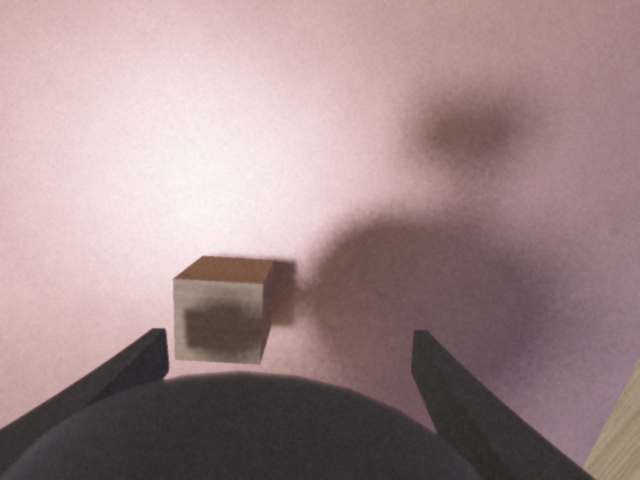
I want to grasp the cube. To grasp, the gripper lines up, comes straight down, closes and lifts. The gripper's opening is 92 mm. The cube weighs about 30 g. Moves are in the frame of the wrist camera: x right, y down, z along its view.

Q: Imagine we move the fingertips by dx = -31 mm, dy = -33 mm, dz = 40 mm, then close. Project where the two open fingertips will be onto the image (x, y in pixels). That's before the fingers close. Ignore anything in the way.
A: (141, 255) and (328, 257)

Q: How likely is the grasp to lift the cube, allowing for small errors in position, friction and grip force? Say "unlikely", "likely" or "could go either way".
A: likely

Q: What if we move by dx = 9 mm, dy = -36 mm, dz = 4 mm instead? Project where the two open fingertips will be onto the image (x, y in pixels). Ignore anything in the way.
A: (196, 253) and (432, 255)

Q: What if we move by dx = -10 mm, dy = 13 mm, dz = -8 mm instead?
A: (131, 391) and (390, 393)
